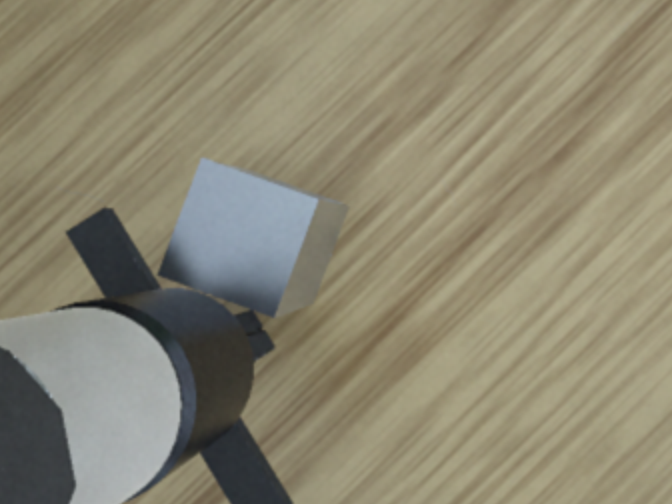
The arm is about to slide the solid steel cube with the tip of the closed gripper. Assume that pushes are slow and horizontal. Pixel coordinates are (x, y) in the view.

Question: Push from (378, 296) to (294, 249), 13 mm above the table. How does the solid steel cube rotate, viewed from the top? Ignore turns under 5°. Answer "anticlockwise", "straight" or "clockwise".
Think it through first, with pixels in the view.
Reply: In the view, it goes mostly left.
The center of mass is at (262, 237). Projected to the push's height, it's at (273, 237).
The push's line passes through the center of mass.
Pushing left, through the center of mass, slides it with almost no turn.
Answer: straight
